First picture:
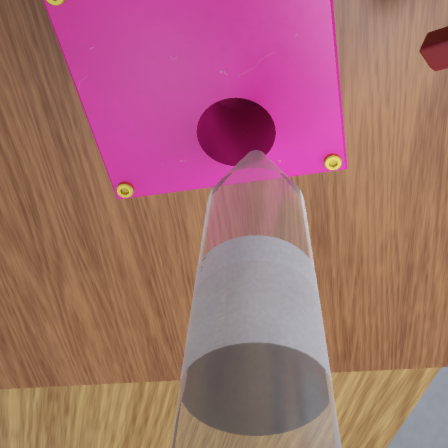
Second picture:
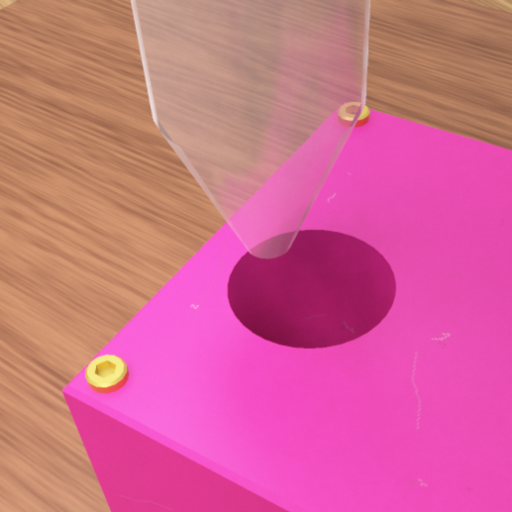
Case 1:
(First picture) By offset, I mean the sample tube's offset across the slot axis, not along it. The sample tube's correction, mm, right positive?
-7 mm

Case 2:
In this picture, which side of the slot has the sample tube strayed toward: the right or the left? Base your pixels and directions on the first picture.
It has strayed toward the right.

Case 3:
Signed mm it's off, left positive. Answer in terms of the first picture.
-7 mm

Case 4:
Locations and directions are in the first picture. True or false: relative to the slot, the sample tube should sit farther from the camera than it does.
False
